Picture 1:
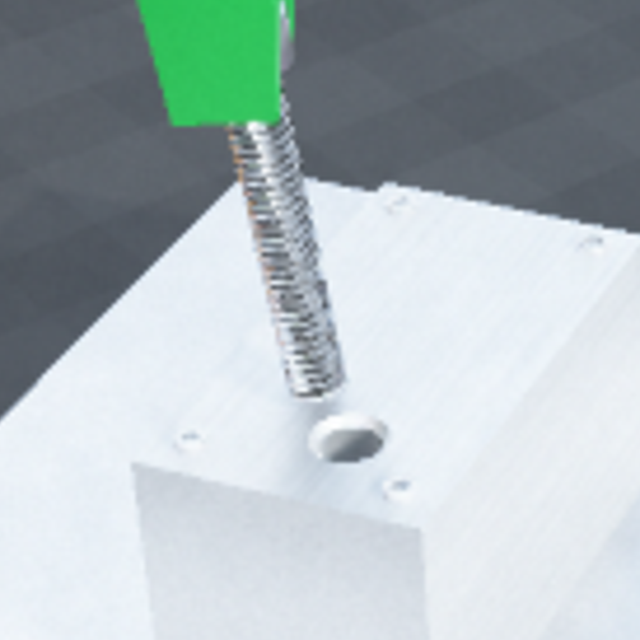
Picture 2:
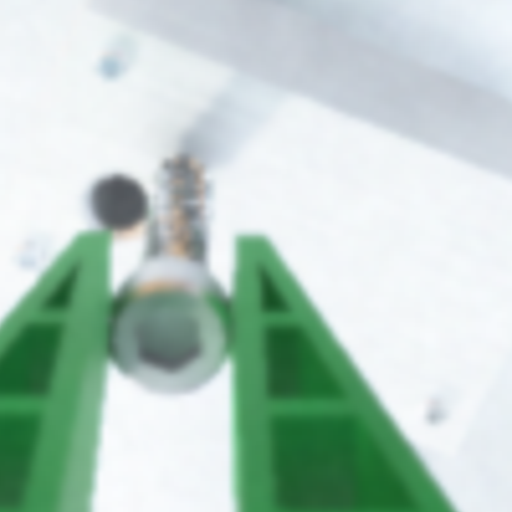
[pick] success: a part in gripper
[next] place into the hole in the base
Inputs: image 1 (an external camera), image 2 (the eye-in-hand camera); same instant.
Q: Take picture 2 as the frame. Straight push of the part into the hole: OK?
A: Not yet. Swing the part's back end 6° away from the camera, pivoting on its leading end. Move the part 7.8 mm left and 5.3 mm away from the camera. Then slide it straight in.
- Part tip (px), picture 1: (318, 386)
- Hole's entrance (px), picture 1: (349, 438)
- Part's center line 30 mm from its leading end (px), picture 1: (273, 190)
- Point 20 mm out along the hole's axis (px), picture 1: (337, 307)
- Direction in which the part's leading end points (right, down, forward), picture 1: [0.09, 0.84, 0.54]
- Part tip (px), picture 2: (181, 183)
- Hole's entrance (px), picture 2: (119, 206)
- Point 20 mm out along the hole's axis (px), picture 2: (109, 271)
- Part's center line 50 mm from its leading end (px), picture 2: (170, 320)
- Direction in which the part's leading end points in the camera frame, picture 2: [-0.02, -0.23, 0.97]
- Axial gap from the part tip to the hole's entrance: 2.3 mm
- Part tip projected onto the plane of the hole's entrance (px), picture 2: (181, 176)
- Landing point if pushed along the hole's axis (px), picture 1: (319, 401)
